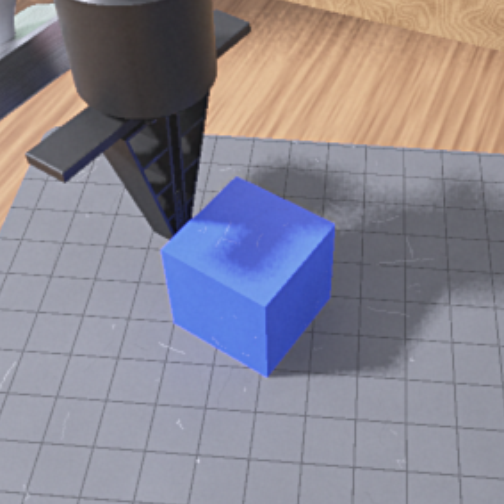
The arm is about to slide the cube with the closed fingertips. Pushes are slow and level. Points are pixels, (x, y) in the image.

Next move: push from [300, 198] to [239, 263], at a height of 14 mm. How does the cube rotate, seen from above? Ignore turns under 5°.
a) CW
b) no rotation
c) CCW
c
